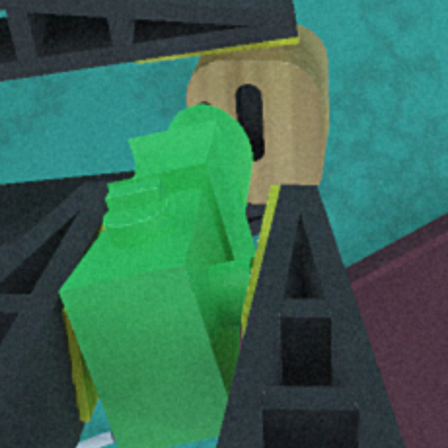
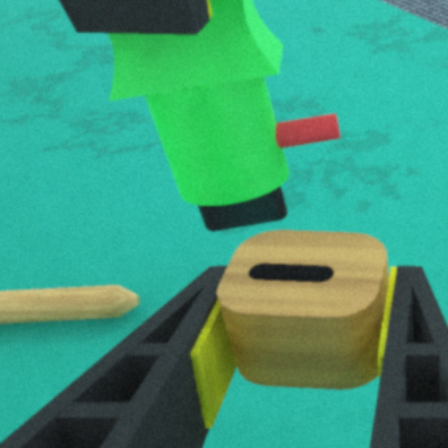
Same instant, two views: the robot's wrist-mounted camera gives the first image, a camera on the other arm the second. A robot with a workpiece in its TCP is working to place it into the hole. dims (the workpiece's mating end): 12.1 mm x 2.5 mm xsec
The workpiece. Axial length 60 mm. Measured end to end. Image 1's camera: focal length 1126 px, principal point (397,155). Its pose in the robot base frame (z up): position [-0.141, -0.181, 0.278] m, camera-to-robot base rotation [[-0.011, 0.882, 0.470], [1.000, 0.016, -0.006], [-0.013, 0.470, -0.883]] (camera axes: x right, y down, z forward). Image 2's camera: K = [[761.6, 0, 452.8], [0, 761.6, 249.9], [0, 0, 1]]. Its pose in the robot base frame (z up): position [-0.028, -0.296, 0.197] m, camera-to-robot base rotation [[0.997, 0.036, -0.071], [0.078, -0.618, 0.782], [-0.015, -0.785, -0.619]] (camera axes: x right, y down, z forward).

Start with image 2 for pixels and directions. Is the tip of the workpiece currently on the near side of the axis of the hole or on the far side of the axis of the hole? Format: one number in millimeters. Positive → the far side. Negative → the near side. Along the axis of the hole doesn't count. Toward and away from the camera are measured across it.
-1.9

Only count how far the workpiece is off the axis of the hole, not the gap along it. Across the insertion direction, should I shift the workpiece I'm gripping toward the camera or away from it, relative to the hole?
I should shift it away from the camera.

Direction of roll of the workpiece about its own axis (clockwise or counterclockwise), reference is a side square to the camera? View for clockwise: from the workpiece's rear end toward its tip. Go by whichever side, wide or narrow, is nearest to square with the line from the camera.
clockwise

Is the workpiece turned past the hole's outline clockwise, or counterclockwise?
counterclockwise

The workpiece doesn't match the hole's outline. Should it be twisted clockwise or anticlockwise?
clockwise

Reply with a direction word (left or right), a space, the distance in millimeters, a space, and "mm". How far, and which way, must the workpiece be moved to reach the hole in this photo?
right 4.8 mm

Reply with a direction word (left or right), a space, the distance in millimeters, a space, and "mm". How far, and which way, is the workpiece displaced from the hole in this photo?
left 4.8 mm

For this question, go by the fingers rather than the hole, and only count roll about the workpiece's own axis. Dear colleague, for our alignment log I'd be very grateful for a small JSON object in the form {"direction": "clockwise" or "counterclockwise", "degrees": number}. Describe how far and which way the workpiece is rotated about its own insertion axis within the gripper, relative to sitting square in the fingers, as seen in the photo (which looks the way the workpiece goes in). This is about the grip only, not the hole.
{"direction": "counterclockwise", "degrees": 13}

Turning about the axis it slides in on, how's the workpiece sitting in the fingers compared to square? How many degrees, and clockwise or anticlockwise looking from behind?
13 degrees anticlockwise

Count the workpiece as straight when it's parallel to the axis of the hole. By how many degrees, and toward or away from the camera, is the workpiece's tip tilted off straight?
6 degrees, toward the camera.
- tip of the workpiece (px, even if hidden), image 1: (213,138)
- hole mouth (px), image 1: (250,123)
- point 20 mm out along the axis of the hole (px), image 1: (232,186)
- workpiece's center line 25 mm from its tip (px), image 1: (194,210)
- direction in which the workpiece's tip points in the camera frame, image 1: [-0.05, -0.38, 0.92]
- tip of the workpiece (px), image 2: (247,221)
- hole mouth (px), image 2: (291,272)
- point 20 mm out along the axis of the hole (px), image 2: (270,164)
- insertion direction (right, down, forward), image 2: [0.01, 0.79, 0.62]
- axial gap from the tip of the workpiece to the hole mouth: 12.4 mm
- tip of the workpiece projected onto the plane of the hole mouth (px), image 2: (262,286)
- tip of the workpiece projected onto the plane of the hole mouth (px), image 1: (226,101)

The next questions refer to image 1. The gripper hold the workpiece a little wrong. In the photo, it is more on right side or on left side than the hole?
Left side

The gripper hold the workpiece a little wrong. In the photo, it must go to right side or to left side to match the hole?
Right side
